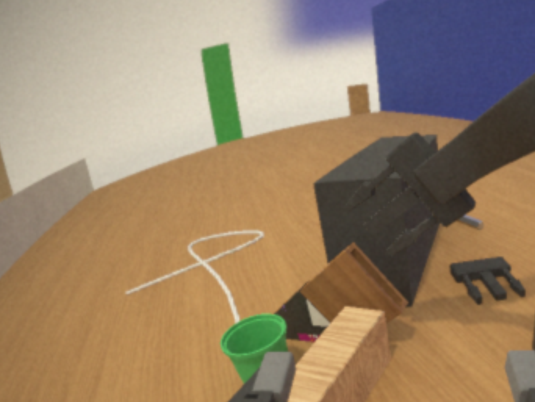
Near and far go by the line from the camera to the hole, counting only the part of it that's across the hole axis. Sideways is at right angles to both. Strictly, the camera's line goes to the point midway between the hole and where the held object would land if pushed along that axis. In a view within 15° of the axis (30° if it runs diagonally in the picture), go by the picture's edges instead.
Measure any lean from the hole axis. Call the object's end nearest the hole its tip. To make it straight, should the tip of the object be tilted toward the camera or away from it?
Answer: The tip should be tilted 3.9° toward the camera.
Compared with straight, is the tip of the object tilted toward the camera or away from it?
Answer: The tip is tilted 3.9° away from the camera.
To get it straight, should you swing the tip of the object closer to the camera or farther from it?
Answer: closer
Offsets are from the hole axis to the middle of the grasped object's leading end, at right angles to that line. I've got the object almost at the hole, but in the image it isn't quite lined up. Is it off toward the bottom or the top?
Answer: top
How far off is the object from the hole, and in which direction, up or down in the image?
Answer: 19.8 mm up
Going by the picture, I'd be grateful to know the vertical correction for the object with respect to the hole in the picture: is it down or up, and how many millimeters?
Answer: Down, 19.8 mm
